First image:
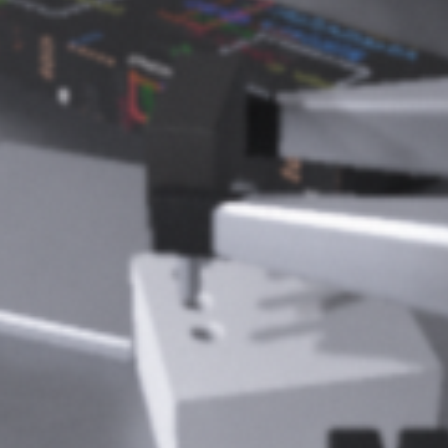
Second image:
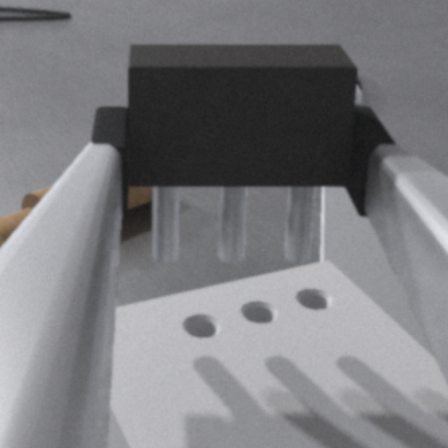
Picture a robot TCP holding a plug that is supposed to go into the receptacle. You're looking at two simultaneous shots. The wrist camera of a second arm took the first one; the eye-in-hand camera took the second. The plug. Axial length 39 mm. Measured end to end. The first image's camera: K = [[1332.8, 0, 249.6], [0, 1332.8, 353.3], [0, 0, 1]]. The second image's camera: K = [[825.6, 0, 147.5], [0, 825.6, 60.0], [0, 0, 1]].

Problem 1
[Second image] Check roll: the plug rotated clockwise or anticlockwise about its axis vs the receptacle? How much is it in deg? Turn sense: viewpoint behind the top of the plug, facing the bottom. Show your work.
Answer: Across its bottom, its midline runs from (154, 256) to (309, 256)
Matched to the receptacle, that would run from (159, 271) to (299, 241)
So it's rolled about 21° clockwise
Final answer: 21 degrees clockwise
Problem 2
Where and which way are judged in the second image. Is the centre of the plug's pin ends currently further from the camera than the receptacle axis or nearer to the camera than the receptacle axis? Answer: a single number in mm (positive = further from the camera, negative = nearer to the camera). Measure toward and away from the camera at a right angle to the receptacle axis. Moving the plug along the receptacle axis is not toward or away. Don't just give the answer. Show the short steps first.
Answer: The second image: bottom at (231, 256), receptacle at (259, 312)
The first image: bottom at (200, 262), receptacle at (197, 301)
Let g be the gap along the axis, d the offset away from the second image's camera, and s the offset to the right in the second image
s ≈ -5.6 mm
In the second image it looks 9.3 mm out along the axis: 0.82 g + 0.57 d + 0.01 s = 9.3
In the first image it looks 0.8 mm across the axis (right is positive): -0.95 d + 0.32 s = 0.8
Solving: g = 13.3 mm, d = -2.7 mm
Final answer: -2.7
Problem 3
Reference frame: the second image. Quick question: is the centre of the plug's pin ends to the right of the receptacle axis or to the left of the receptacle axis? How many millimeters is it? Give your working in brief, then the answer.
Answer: Bottom at (231, 256), receptacle at (259, 312)
Gap along the axis ≈ 13.4 mm
Pushed straight in, it lands at (229, 318)
Its miss has a component of 29.7 px to the left
Scale that way ≈ 5.34 px/mm
Offset = 29.7 / 5.34 = 5.6 mm
Final answer: 5.6 mm left
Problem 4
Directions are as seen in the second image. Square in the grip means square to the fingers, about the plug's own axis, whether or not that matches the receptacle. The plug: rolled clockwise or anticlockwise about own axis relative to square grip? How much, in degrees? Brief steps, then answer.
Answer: Across its bottom, its midline runs from (154, 256) to (309, 256)
Square in the fingers, that would run from (154, 256) to (309, 256)
So it's rolled about 0°
Final answer: 0 degrees
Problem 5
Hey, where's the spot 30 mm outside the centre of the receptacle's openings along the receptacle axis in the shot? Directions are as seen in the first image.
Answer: (194, 176)
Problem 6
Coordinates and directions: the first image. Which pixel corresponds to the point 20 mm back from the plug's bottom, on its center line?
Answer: (198, 175)
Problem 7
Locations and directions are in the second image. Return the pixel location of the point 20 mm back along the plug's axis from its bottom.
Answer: (235, 155)
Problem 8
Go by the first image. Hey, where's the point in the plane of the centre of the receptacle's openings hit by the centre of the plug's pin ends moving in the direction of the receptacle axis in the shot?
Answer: (201, 317)
